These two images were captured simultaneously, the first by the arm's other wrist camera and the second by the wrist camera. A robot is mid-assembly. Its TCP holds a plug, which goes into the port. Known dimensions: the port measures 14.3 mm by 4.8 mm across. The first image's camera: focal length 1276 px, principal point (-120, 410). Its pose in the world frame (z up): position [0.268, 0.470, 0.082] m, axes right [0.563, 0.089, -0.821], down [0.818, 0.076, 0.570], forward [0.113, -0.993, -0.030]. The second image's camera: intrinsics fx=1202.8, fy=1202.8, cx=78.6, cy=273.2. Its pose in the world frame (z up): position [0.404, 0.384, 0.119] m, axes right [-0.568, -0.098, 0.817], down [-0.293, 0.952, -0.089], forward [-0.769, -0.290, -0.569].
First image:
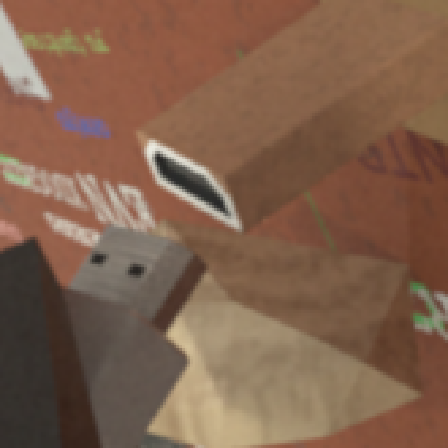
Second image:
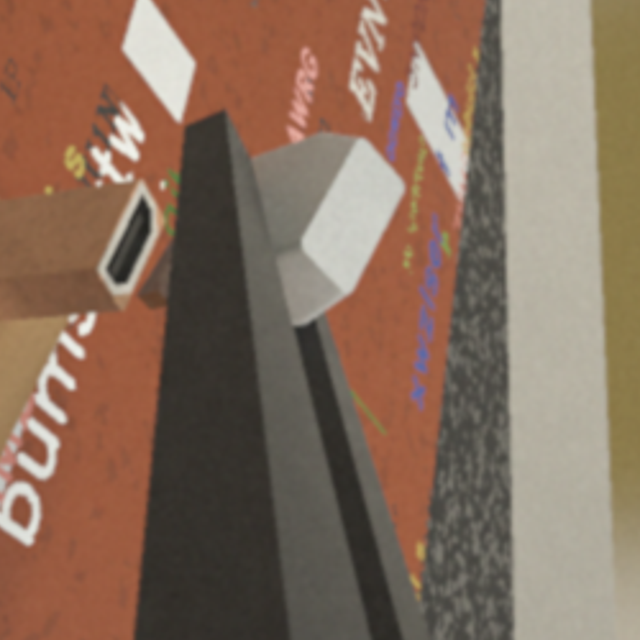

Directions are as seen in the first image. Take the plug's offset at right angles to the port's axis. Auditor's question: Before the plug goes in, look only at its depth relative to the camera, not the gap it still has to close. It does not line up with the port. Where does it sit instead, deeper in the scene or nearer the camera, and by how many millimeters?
Nearer the camera, 4 mm
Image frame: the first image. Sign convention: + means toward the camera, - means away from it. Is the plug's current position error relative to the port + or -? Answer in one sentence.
The error is +.
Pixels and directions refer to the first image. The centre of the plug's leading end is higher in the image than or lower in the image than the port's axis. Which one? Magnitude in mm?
lower, 3 mm
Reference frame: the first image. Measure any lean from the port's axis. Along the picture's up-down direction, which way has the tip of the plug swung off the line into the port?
Upward
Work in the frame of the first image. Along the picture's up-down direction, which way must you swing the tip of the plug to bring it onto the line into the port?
Downward
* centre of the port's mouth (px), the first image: (188, 180)
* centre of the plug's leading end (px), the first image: (151, 241)
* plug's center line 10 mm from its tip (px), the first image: (100, 321)
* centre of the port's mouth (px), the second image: (131, 243)
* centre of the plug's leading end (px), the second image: (174, 264)
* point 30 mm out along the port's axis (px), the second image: (353, 216)
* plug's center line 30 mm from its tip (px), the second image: (351, 215)
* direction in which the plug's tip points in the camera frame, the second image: [-0.53, 0.16, 0.83]
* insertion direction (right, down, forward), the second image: [-0.82, 0.09, 0.57]
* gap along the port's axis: 8 mm
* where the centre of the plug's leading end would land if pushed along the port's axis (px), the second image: (117, 270)
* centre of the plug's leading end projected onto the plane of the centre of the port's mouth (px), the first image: (215, 197)
